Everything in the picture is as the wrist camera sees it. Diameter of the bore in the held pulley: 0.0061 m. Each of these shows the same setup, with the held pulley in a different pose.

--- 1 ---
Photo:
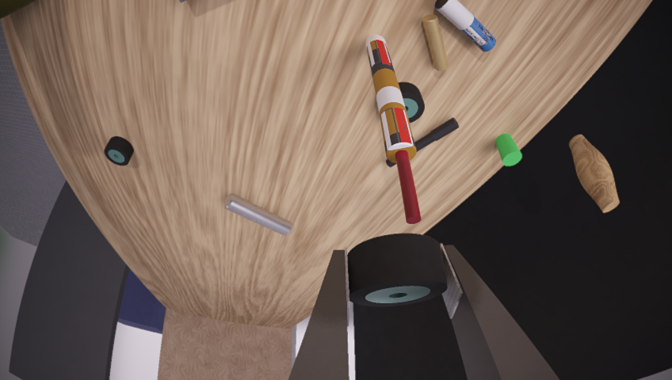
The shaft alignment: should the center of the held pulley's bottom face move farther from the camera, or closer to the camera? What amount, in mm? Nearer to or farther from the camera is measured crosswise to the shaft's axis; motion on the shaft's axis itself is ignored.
3.9 mm farther
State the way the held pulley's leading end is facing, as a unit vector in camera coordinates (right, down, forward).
[-0.01, -0.82, 0.58]

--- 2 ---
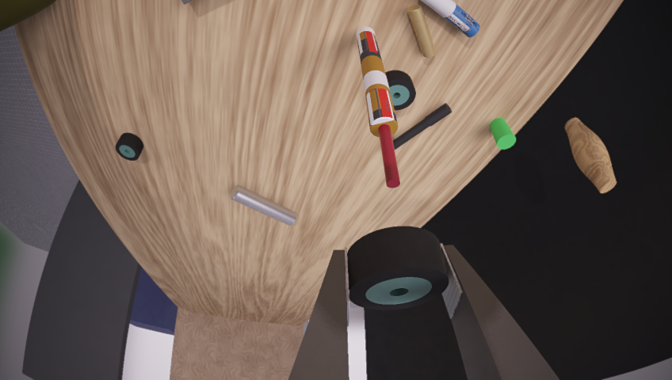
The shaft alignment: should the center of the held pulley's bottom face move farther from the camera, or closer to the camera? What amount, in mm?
3.6 mm farther
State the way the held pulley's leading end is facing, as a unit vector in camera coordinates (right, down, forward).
[-0.01, -0.72, 0.69]

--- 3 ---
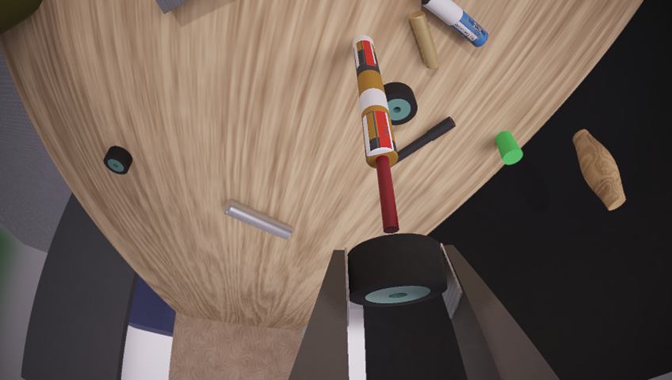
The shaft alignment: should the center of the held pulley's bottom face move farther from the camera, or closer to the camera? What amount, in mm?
0.0 mm
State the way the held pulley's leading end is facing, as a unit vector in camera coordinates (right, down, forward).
[-0.01, -0.82, 0.58]

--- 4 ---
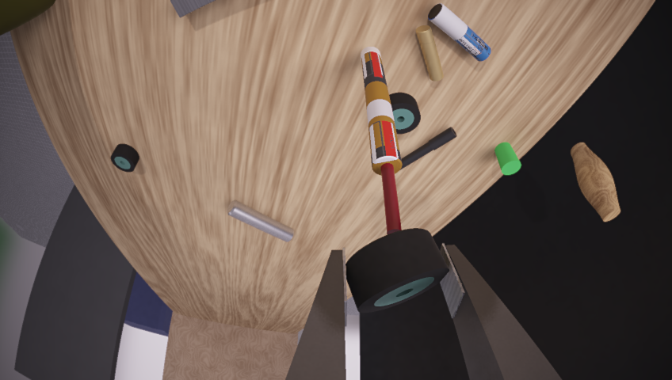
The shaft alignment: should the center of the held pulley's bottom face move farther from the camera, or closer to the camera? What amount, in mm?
8.0 mm farther
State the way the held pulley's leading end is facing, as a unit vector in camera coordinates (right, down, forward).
[-0.31, -0.76, 0.57]

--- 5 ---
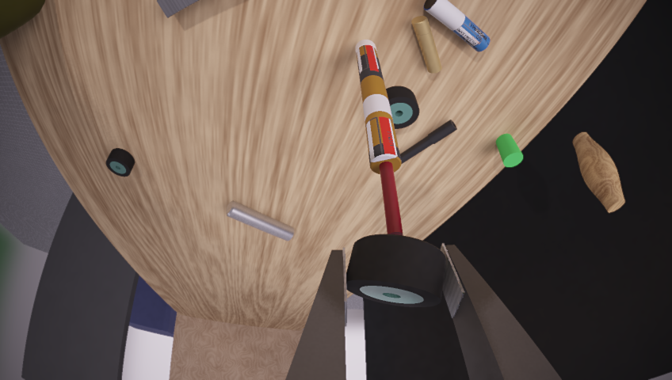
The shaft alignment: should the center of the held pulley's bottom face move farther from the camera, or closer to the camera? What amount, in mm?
3.0 mm farther
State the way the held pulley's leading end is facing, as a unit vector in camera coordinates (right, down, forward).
[0.25, -0.83, 0.50]

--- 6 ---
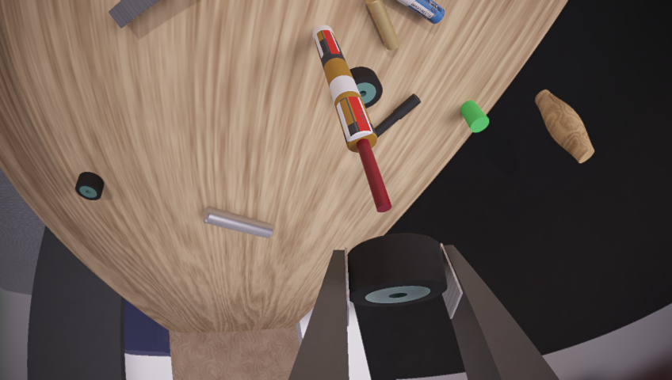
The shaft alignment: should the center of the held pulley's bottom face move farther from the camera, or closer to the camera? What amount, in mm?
0.5 mm farther
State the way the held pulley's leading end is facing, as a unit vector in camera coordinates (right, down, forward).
[-0.01, -0.82, 0.58]

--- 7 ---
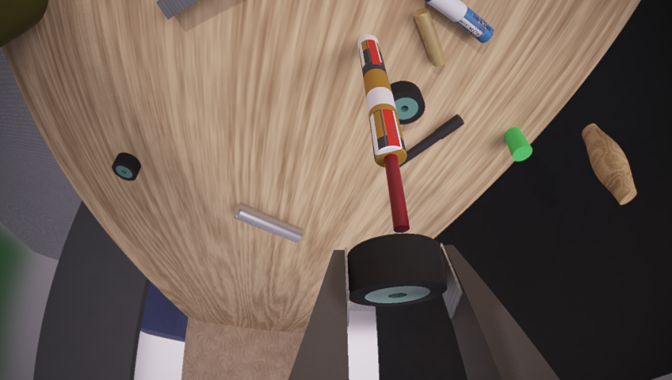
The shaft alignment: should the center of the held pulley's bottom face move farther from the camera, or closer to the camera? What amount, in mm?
1.6 mm closer
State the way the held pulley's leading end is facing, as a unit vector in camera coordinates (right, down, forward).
[0.01, -0.82, 0.57]

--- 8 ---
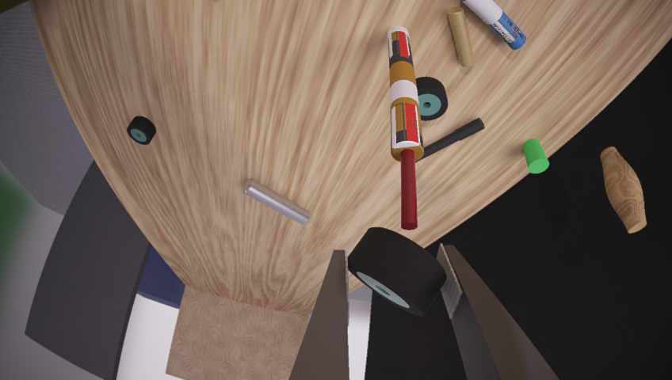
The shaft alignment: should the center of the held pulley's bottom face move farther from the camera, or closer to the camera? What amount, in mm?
3.8 mm closer
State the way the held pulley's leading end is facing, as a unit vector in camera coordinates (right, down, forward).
[0.60, -0.74, 0.31]
